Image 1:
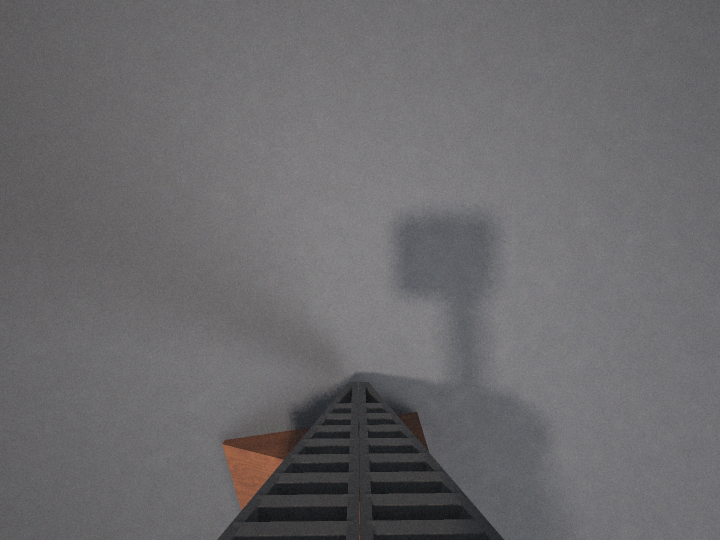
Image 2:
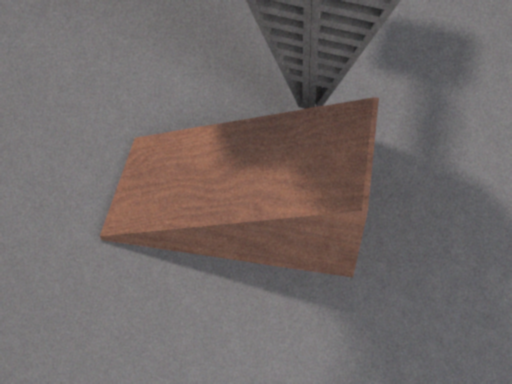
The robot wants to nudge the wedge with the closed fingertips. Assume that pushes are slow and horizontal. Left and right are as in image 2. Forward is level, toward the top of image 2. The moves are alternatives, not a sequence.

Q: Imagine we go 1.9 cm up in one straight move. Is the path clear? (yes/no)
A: yes

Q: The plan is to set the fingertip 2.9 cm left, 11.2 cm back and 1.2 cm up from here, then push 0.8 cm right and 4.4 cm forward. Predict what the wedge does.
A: It slides along with almost no turn.

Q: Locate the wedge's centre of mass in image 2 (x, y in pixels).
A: (272, 187)
